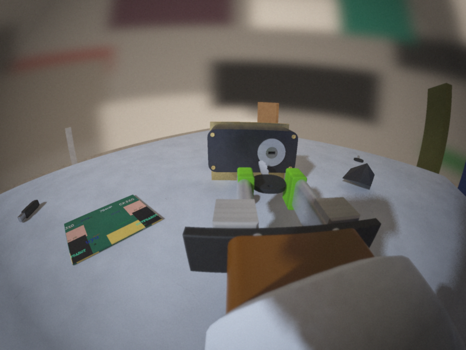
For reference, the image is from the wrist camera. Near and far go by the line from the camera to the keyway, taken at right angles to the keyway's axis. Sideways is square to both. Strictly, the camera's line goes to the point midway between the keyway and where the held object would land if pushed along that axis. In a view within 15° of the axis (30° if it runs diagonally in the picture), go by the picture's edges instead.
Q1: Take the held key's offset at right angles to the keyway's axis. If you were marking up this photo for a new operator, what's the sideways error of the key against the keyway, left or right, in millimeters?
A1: Left, 13.4 mm

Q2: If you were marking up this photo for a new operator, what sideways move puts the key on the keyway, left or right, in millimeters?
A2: Right, 13.4 mm

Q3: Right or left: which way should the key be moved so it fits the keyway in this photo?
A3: right

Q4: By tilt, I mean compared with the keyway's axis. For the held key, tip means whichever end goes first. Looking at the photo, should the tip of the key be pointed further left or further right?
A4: It should be pointed further left.

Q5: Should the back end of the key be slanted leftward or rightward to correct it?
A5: It should be slanted rightward.
